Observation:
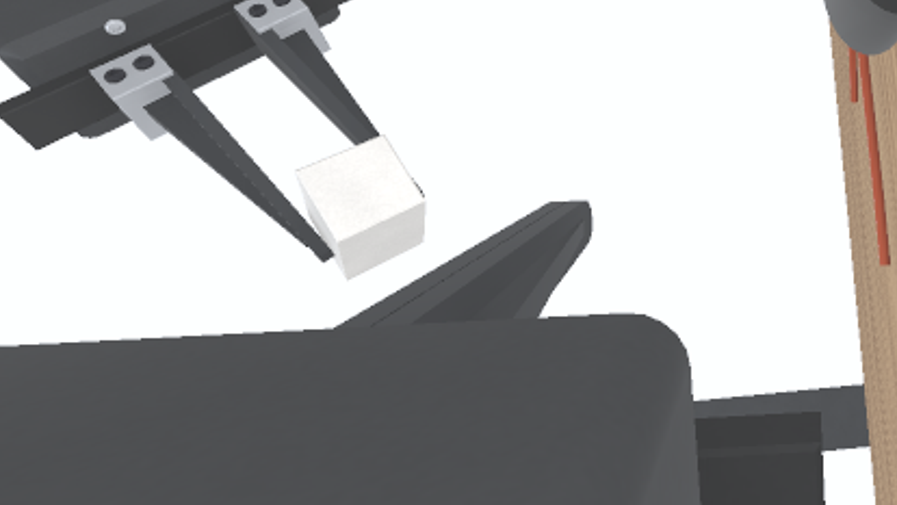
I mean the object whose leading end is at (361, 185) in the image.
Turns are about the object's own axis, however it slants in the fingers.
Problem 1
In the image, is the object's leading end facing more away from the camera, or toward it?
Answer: Toward
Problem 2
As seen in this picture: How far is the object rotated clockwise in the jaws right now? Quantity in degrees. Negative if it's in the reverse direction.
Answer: +8.0
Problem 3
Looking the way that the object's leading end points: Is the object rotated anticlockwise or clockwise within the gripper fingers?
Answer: Anticlockwise
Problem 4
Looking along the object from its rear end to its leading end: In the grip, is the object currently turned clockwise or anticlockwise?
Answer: Anticlockwise
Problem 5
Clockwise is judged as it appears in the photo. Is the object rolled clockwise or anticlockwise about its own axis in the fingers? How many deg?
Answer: Clockwise, 8.0°
